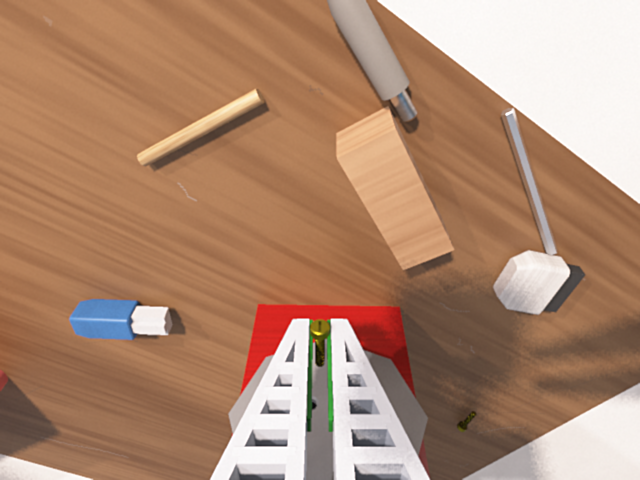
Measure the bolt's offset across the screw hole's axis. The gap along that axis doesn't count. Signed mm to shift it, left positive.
3 mm

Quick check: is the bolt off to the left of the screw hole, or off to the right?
It's off to the right.

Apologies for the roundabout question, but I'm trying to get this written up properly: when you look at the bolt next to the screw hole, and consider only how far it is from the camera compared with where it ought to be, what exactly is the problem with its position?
It's too close to the camera

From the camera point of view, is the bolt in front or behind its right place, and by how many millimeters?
In front, 2 mm
